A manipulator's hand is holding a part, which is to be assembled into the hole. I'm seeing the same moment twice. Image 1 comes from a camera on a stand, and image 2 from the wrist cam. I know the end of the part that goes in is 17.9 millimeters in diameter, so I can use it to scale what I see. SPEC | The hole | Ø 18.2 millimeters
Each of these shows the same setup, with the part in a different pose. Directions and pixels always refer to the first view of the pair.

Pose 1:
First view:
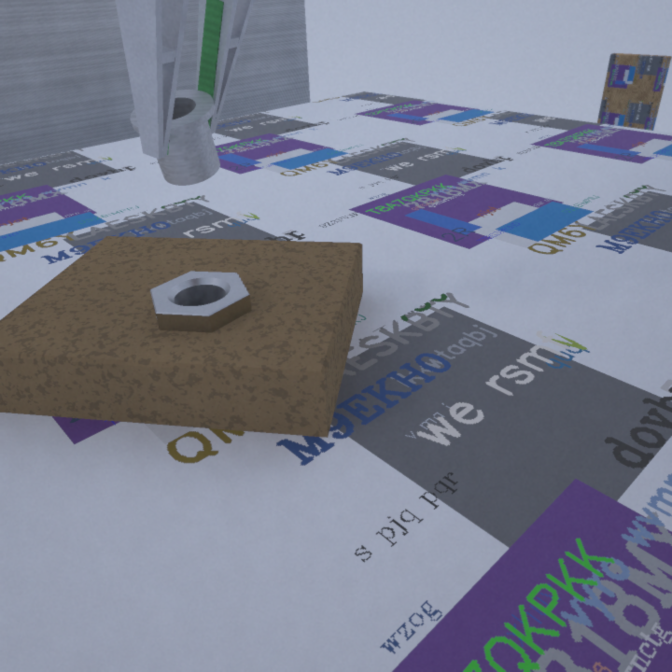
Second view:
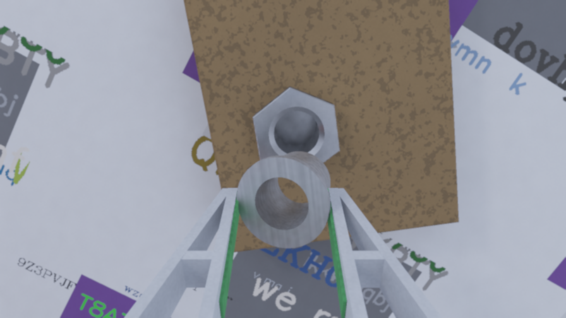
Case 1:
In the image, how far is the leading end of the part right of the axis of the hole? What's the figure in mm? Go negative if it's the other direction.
4.6

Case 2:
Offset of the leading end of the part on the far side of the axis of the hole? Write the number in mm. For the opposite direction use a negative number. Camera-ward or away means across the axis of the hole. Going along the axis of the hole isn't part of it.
-2.9

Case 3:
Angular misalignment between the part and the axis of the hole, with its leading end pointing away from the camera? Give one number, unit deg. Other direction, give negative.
14
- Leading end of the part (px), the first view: (191, 169)
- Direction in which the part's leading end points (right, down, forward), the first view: [0.11, 0.67, 0.73]

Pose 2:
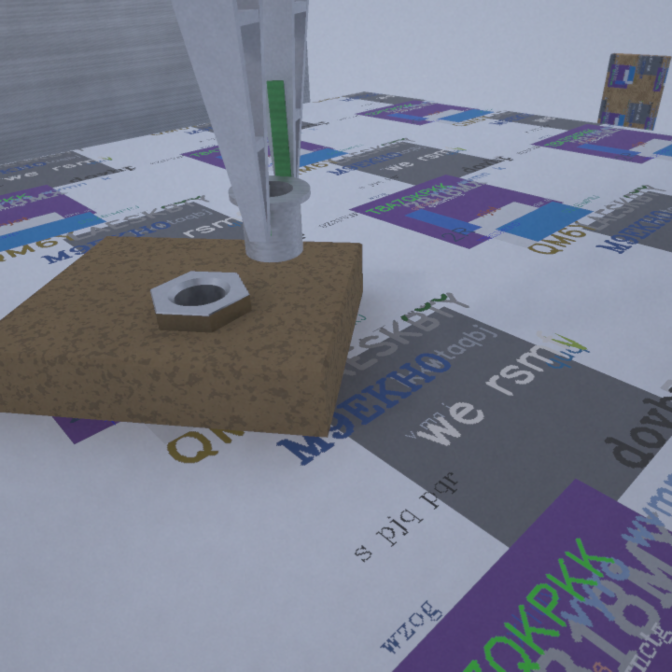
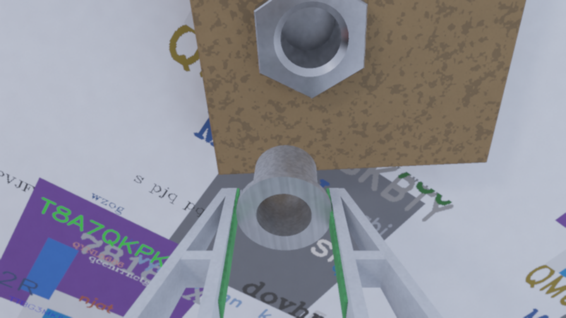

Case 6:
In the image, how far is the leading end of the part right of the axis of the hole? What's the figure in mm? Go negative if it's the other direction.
26.5

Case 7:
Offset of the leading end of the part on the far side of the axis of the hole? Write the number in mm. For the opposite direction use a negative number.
-19.9

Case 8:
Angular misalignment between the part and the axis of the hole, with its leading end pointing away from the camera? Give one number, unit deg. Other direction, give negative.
2
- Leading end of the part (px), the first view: (274, 249)
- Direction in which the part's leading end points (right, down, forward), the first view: [0.02, 0.83, 0.56]

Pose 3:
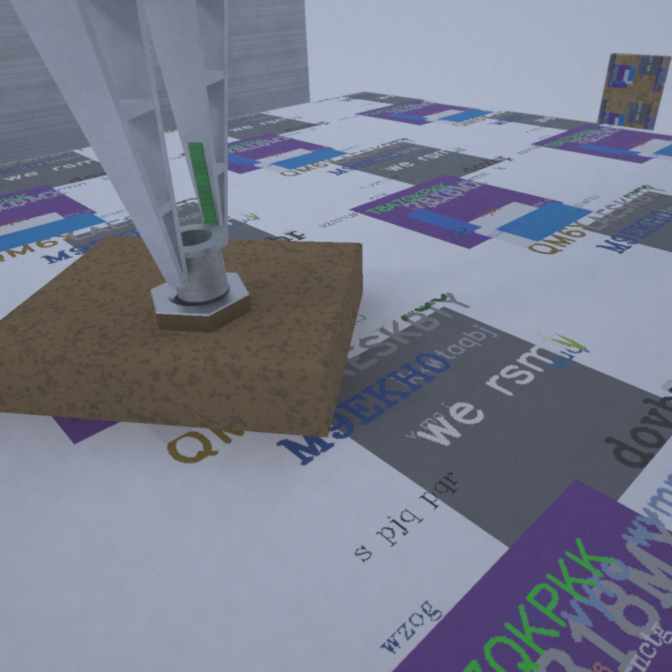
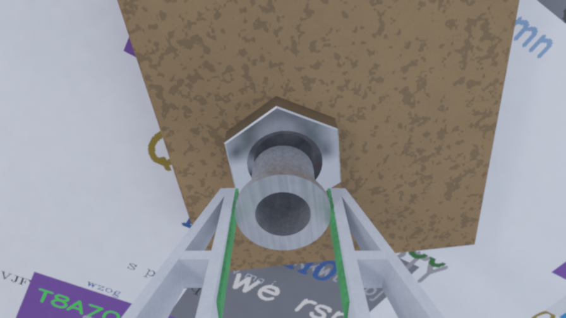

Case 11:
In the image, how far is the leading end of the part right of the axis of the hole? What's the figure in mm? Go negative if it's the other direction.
1.5

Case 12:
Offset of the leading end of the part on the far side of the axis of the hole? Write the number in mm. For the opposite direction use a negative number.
-1.6

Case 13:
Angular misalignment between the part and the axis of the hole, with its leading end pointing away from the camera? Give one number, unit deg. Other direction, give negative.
0
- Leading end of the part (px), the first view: (203, 289)
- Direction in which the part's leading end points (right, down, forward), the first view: [0.07, 0.84, 0.54]

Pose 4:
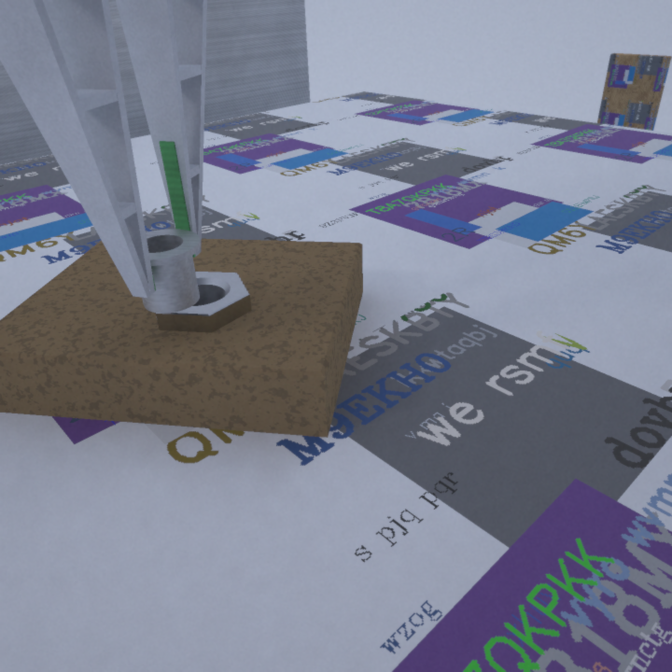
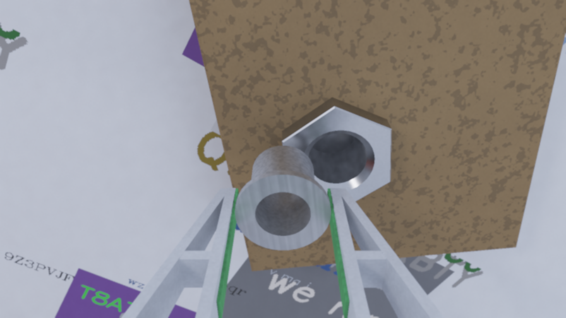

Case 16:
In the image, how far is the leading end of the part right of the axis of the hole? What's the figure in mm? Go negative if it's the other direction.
-9.3

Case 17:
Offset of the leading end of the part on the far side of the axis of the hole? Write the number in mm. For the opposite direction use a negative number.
-14.0

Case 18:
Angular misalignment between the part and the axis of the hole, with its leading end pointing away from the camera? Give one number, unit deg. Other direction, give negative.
0
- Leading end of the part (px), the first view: (172, 299)
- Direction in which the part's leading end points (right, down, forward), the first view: [0.04, 0.85, 0.53]

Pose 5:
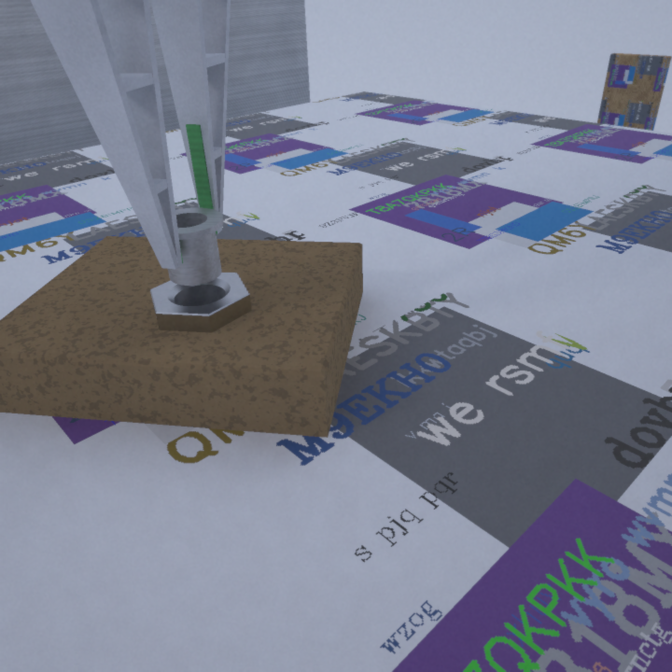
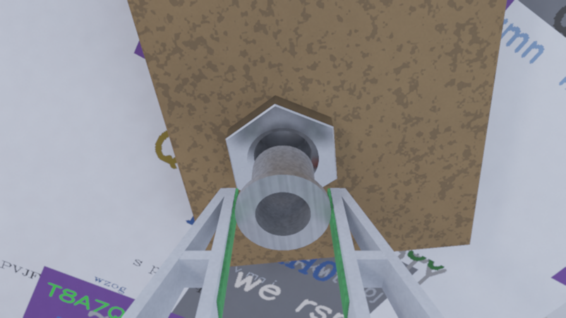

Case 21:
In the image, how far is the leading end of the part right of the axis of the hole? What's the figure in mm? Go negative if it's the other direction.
0.0

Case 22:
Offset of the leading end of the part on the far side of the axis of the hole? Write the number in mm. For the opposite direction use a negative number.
0.0

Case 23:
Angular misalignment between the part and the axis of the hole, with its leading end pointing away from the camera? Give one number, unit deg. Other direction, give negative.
0
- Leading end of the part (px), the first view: (195, 273)
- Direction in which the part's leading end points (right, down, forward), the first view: [0.04, 0.85, 0.53]

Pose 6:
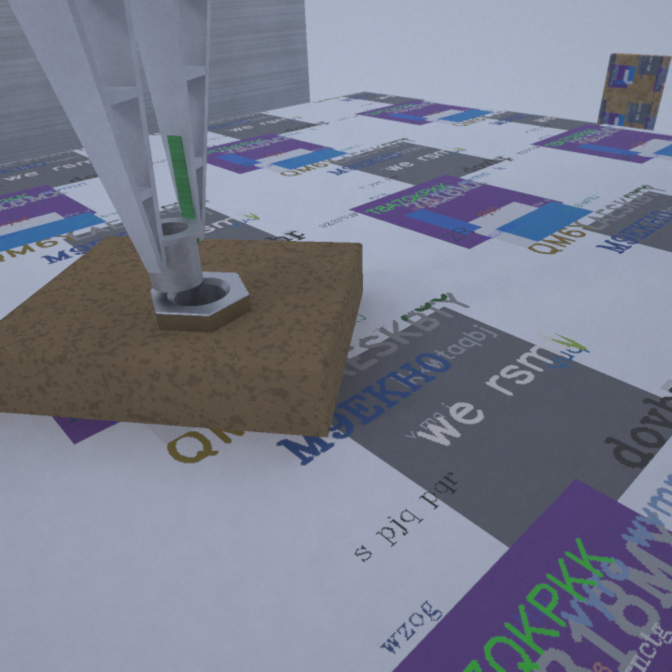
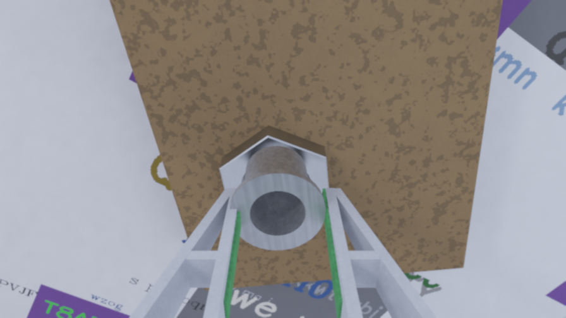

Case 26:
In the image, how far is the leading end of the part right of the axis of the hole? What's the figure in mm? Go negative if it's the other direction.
-6.6

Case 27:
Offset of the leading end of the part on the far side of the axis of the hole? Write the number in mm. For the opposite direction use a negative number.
4.3

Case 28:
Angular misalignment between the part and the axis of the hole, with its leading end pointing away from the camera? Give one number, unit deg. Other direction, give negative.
-2
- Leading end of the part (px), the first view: (177, 281)
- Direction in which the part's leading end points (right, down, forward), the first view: [0.05, 0.87, 0.49]
